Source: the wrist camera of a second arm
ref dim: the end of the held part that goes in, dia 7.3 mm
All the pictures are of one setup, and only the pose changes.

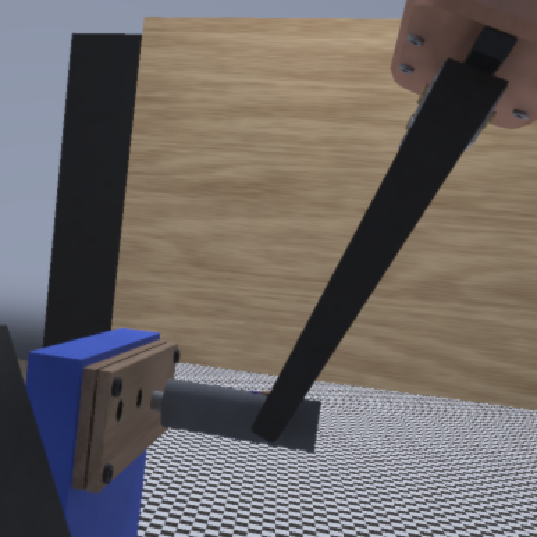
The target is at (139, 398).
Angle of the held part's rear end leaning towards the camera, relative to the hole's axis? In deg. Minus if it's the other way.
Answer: 0
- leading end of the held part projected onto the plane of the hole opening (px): (139, 398)

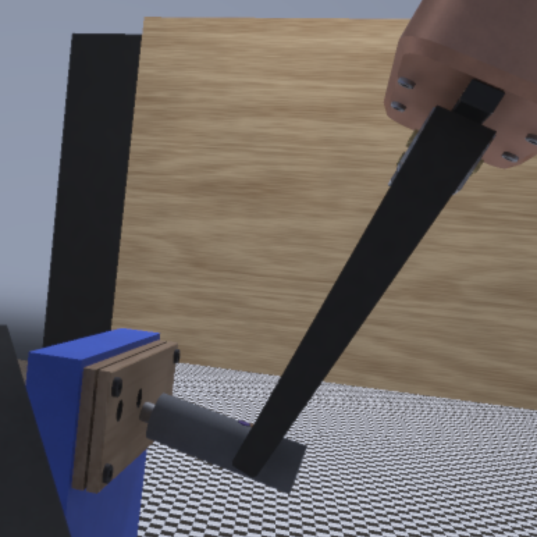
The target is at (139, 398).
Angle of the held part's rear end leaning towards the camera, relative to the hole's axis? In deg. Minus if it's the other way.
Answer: 1
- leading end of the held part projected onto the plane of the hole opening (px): (138, 410)

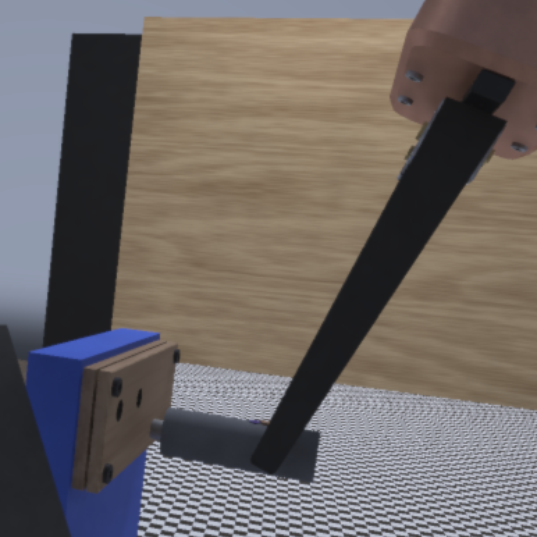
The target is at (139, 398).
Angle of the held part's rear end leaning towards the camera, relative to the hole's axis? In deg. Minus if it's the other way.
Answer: 0
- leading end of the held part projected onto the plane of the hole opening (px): (136, 425)

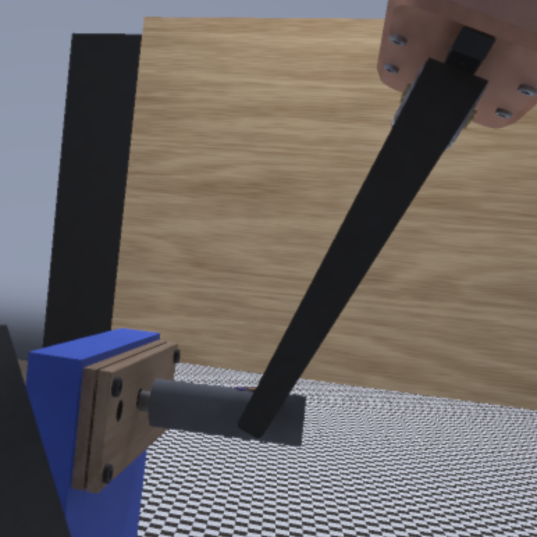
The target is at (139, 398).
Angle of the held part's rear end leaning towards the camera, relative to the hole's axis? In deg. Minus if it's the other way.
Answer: 0
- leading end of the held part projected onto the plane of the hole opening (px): (139, 400)
